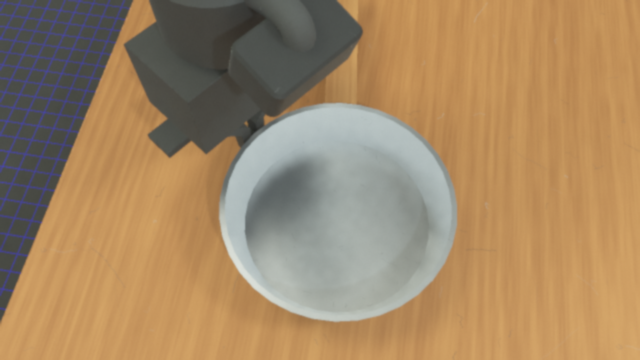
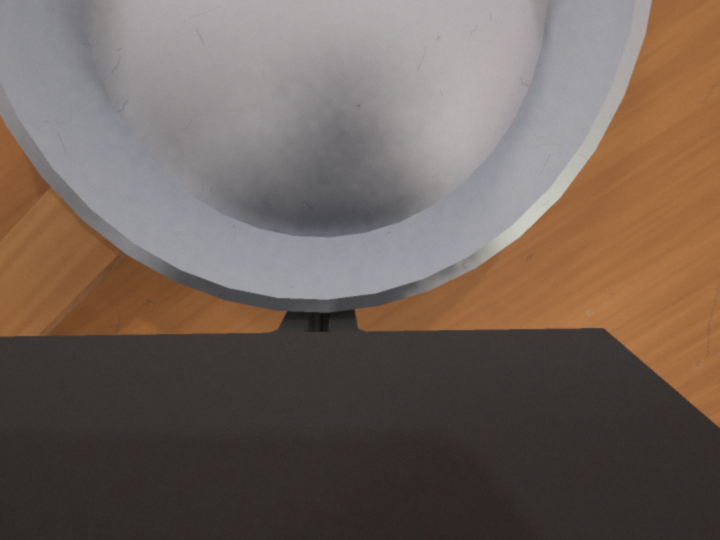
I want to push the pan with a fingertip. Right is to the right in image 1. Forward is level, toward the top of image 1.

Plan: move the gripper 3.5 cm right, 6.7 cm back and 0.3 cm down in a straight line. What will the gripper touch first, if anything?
The pan
